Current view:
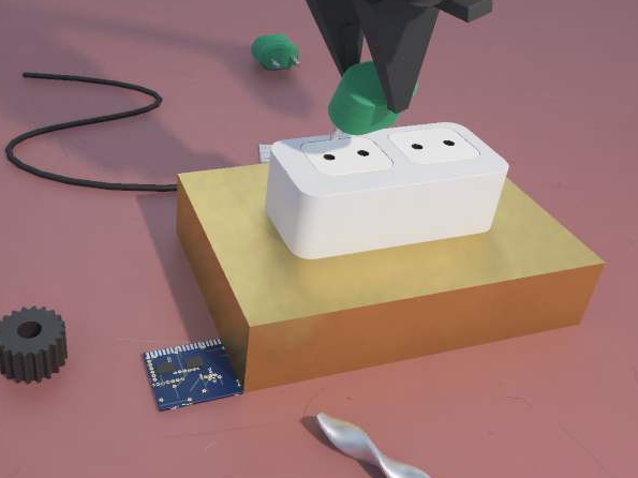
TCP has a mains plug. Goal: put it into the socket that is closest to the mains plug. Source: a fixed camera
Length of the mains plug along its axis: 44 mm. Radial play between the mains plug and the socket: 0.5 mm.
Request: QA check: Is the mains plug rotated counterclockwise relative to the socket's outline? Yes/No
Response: Yes

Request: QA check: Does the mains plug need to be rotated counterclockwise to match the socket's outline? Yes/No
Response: No

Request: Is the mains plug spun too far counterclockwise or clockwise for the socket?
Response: Counterclockwise

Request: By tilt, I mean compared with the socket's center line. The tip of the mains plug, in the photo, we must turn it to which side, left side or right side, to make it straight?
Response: right

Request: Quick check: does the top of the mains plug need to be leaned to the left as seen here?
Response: Yes.

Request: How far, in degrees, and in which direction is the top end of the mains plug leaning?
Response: 13° to the right

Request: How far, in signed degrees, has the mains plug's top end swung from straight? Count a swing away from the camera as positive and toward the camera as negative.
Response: -24°

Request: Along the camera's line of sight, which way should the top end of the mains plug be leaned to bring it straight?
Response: Away from the camera
